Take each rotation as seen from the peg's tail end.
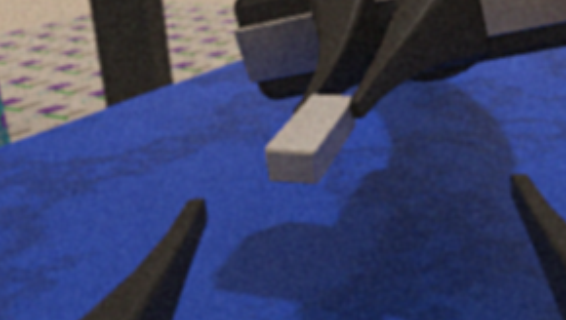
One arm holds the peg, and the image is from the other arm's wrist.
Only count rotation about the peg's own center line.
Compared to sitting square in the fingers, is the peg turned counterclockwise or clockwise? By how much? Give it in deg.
Counterclockwise, 13°
